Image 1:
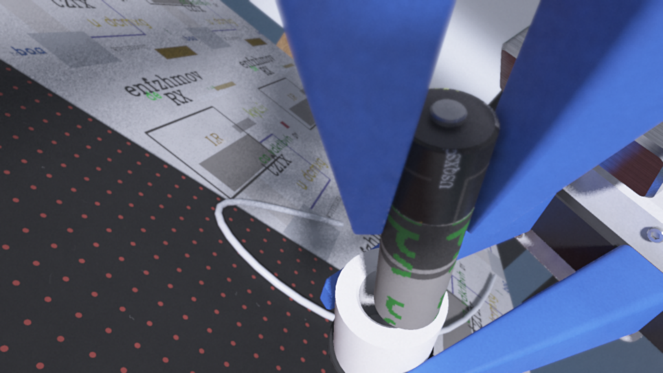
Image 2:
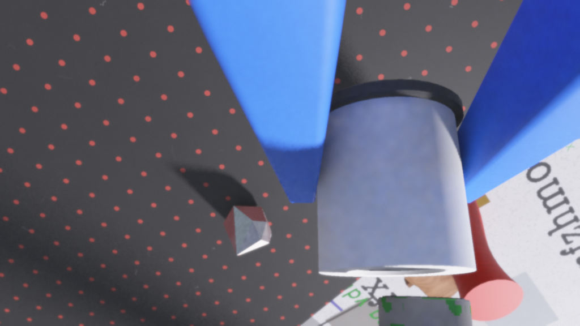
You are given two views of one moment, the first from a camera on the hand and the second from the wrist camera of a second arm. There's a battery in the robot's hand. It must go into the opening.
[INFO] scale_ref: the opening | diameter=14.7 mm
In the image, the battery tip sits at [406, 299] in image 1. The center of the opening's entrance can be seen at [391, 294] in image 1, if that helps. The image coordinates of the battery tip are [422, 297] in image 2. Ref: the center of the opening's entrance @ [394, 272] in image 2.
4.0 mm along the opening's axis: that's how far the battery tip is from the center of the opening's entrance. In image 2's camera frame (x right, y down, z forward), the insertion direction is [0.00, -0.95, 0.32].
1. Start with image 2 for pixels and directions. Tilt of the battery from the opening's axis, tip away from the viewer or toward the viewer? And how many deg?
1° away
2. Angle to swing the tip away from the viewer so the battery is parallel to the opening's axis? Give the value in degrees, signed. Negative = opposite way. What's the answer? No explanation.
-1
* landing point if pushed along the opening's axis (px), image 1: [404, 308]
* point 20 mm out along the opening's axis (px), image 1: [402, 245]
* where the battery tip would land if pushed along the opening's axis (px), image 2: [420, 271]
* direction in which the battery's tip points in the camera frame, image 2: [0.04, -0.95, 0.32]
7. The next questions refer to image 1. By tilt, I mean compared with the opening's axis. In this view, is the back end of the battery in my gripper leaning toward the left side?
Yes
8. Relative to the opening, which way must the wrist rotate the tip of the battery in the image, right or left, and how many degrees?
Left, 2 degrees
